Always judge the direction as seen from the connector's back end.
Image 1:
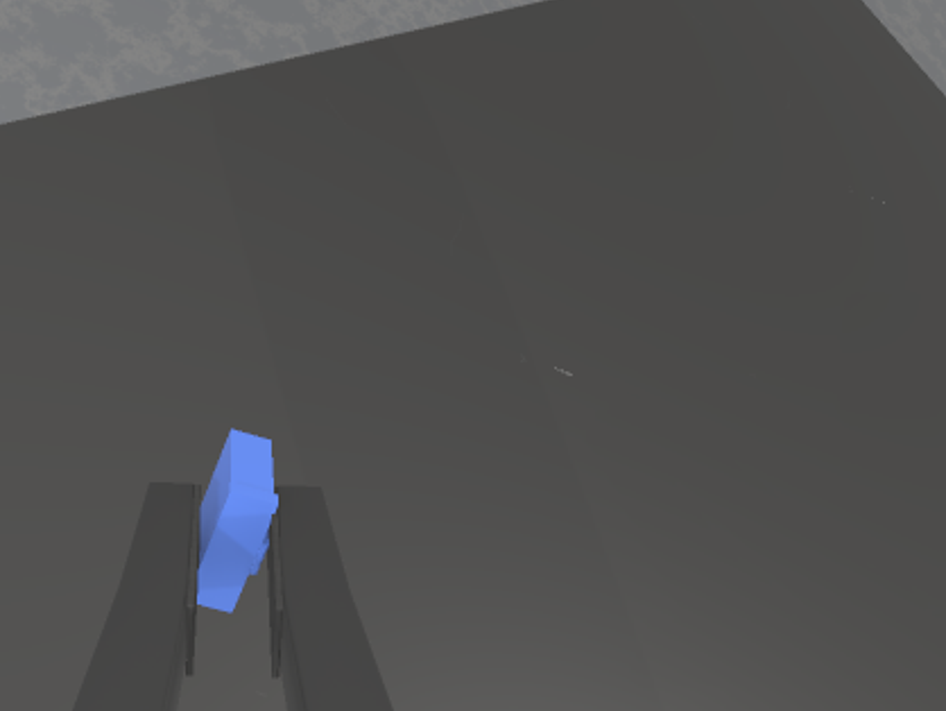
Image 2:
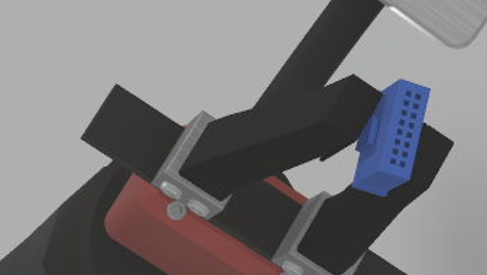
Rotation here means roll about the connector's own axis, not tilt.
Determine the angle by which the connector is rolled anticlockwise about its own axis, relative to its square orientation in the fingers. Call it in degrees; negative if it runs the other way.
-17
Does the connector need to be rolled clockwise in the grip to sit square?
No
